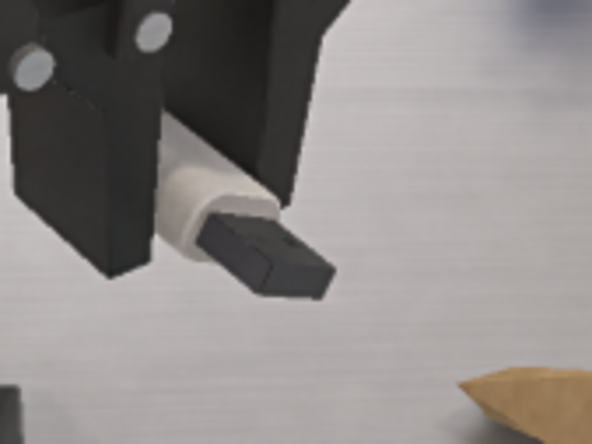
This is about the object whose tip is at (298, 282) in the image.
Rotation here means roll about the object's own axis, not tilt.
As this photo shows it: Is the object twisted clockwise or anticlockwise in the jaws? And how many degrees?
26.7° clockwise

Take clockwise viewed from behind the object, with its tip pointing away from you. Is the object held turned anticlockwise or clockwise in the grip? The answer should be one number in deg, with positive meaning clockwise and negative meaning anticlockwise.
-26.7

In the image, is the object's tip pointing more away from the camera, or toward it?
toward
